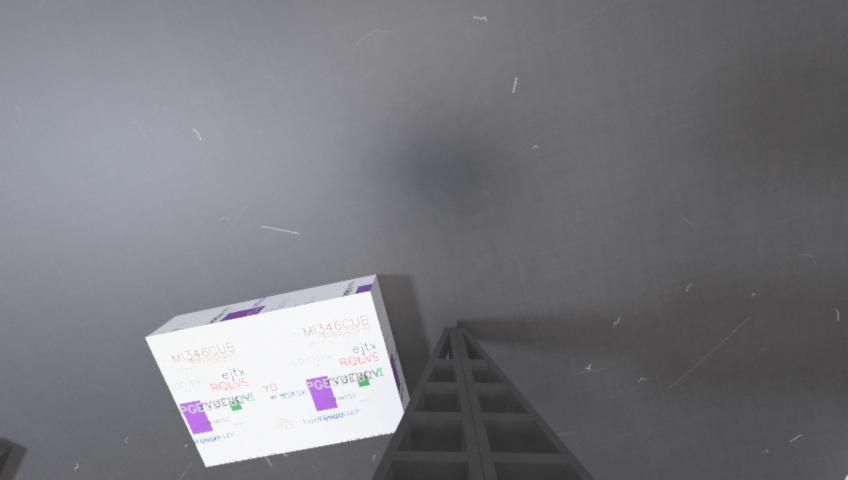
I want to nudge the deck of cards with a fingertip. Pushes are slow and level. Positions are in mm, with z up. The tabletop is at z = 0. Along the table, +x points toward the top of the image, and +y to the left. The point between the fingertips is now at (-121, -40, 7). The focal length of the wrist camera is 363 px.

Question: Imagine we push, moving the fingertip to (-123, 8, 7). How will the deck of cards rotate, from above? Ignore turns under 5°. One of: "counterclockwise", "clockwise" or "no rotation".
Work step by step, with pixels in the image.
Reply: The push goes from (454, 336) to (347, 339).
In the image, it goes mostly left.
The center of mass is at (290, 371).
The push's line passes above the center of mass.
Pushing left, above the center of mass, turns it counterclockwise.
Answer: counterclockwise
